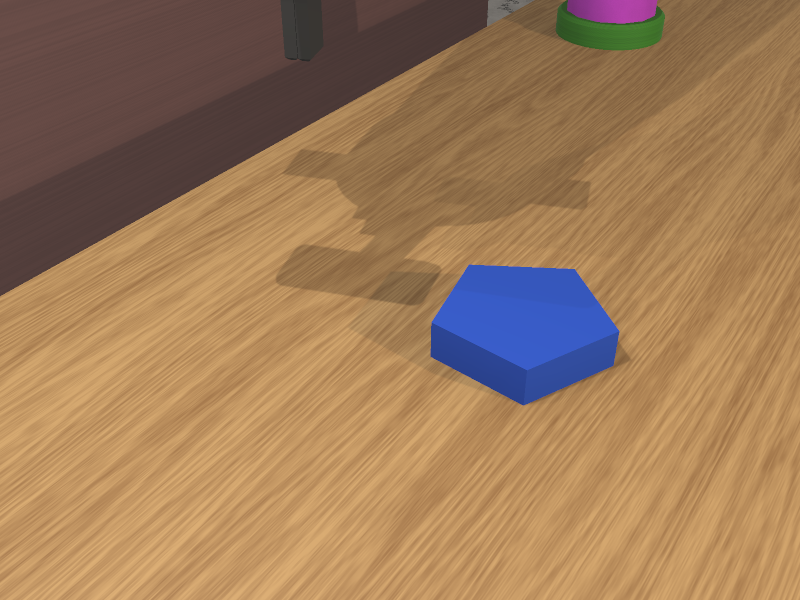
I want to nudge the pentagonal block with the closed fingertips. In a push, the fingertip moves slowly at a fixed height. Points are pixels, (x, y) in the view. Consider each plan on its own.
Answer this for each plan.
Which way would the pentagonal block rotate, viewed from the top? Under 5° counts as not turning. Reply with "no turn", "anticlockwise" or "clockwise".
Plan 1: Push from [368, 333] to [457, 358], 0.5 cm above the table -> anticlockwise
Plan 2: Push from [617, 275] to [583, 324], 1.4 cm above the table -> clockwise
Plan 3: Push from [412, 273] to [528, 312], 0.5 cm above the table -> clockwise
